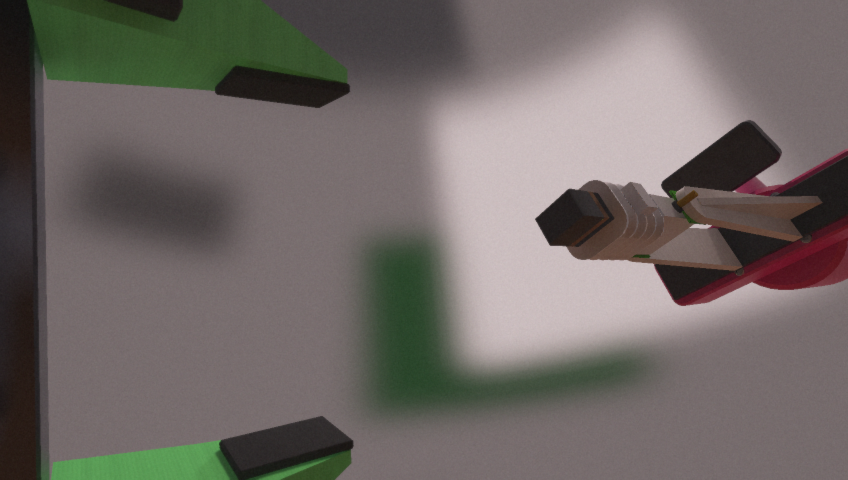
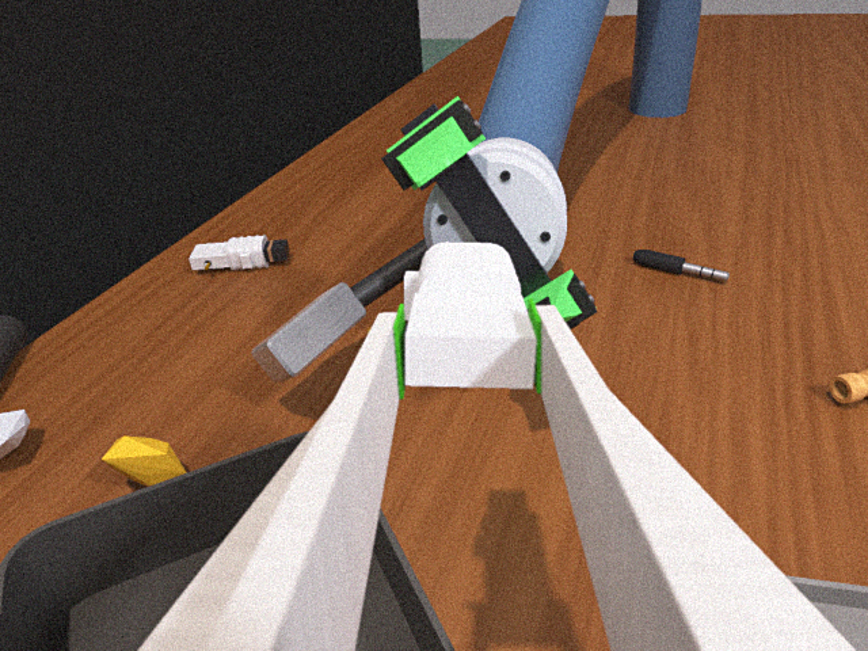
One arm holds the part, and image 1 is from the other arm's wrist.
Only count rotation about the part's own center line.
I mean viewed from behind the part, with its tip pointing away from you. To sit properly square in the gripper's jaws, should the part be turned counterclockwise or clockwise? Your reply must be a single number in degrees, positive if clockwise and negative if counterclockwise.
-4

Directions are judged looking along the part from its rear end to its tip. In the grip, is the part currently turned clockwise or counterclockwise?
clockwise

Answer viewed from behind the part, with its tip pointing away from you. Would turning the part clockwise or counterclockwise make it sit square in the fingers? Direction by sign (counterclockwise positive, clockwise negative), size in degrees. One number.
4

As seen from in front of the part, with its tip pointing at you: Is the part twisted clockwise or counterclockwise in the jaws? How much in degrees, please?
counterclockwise, 4°
